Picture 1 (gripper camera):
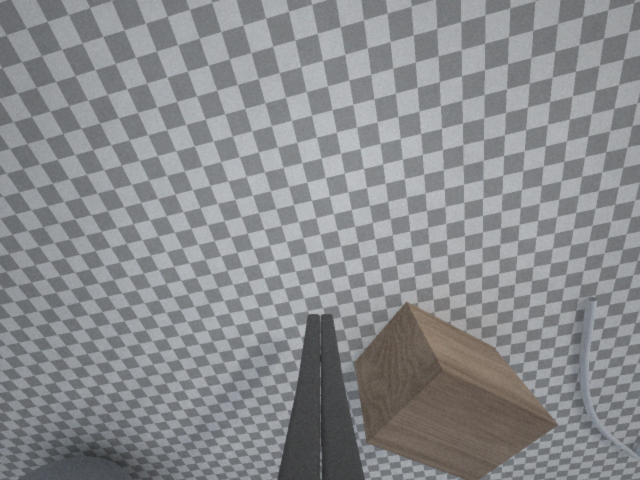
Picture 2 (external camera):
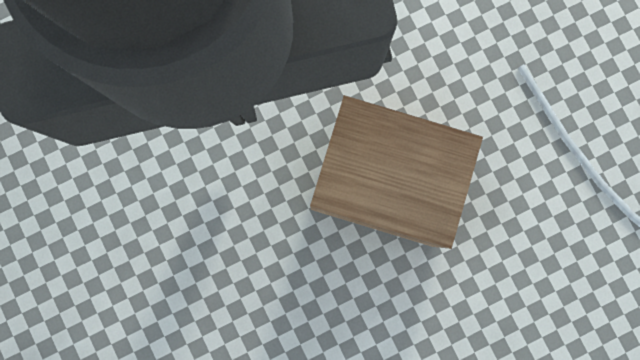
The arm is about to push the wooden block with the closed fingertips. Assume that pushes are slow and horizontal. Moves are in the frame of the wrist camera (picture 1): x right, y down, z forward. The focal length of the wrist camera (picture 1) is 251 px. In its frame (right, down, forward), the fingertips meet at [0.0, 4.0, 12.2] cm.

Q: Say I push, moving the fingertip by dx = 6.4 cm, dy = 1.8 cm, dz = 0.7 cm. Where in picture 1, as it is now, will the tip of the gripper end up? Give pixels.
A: [444, 351]

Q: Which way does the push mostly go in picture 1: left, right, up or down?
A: right

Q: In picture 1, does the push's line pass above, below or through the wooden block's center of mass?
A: Above it

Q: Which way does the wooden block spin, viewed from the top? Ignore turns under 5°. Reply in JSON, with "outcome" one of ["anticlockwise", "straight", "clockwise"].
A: {"outcome": "clockwise"}
